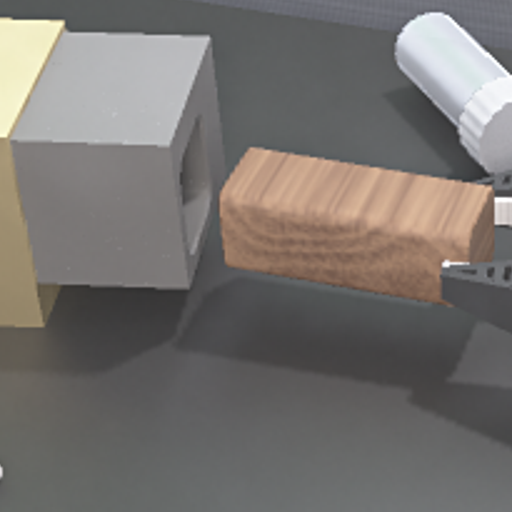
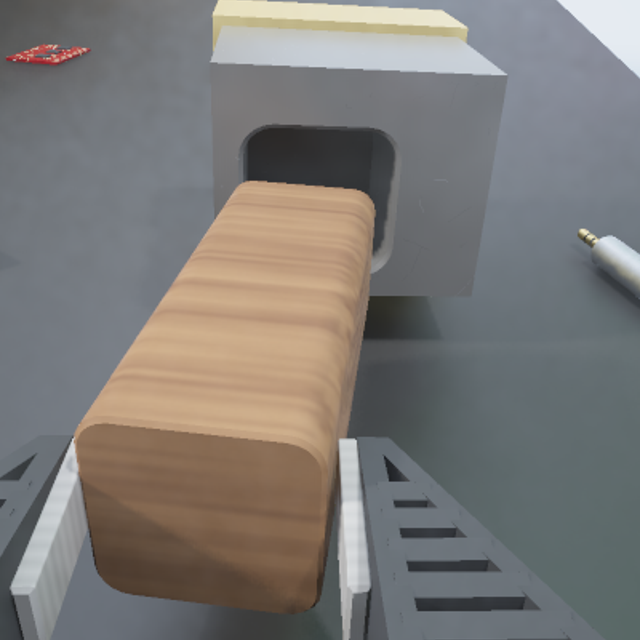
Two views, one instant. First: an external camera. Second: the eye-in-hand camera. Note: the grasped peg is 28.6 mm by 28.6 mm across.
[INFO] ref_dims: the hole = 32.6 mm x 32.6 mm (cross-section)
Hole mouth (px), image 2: (318, 204)

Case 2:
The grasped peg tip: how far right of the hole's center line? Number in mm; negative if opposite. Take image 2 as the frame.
-5

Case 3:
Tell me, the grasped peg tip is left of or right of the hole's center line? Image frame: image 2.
Left

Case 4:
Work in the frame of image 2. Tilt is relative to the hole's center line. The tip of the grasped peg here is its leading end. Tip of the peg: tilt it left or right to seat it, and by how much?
Left by 11.3°

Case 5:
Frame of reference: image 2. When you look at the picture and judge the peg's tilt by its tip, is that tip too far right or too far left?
The tip is too far right.
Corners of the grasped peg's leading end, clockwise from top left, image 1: (251, 143), (258, 216), (225, 269), (217, 195)
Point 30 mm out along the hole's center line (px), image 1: (295, 187)
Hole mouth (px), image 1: (196, 184)

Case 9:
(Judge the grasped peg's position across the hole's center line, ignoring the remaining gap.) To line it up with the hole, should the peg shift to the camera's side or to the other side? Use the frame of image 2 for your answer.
the camera's side

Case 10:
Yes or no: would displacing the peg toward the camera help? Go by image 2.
Yes
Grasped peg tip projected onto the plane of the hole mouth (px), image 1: (195, 205)
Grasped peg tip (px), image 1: (238, 206)
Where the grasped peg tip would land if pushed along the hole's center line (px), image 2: (299, 225)
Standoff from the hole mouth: 13 mm
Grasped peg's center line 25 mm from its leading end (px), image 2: (280, 310)

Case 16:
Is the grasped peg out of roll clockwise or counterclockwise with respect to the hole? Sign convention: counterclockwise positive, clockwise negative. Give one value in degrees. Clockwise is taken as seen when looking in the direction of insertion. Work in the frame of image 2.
0.7
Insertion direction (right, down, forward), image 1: [-1.00, -0.04, 0.03]
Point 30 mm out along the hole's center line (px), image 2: (328, 265)
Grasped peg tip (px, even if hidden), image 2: (302, 250)
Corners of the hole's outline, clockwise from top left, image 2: (242, 127), (399, 133), (385, 272), (243, 270)
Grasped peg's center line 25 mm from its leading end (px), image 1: (317, 220)

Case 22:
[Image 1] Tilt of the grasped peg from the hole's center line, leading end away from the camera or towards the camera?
Away

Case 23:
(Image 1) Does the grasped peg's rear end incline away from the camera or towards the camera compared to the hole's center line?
Towards

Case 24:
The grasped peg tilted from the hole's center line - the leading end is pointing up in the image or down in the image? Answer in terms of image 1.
Up

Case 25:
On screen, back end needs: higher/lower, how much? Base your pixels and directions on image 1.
Higher, 7.1°
